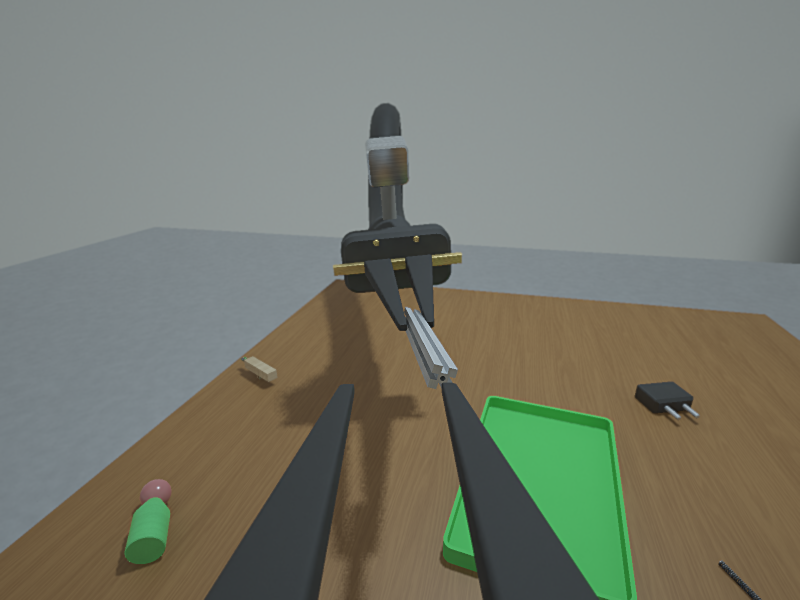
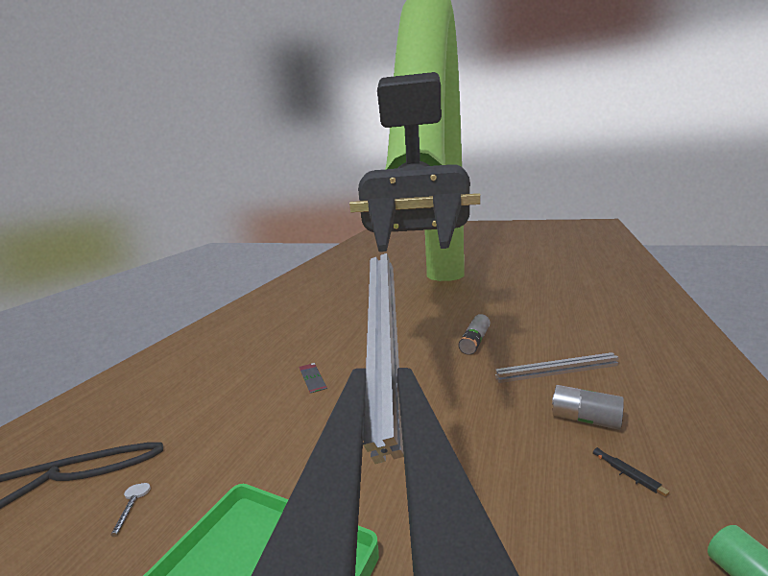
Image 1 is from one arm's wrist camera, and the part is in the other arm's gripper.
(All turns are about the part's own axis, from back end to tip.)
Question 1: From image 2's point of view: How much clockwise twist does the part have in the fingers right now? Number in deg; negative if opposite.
-21

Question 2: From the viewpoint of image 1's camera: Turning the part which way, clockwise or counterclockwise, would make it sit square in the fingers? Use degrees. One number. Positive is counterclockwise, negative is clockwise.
21

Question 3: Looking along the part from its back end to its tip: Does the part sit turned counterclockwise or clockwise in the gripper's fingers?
Counterclockwise

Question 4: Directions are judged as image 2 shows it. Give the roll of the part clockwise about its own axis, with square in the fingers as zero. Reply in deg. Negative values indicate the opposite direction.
-21
